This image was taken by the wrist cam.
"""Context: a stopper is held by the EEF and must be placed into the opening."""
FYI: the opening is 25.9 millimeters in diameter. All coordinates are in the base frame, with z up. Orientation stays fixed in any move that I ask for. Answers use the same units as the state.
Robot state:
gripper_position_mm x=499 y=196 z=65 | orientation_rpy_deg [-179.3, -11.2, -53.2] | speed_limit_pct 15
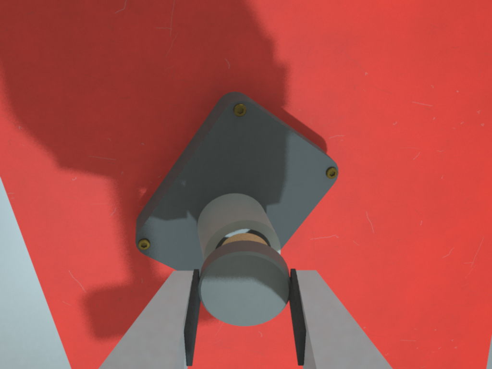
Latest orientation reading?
[-179.3, -11.2, -53.2]

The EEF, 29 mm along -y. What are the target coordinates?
x=499 y=167 z=65
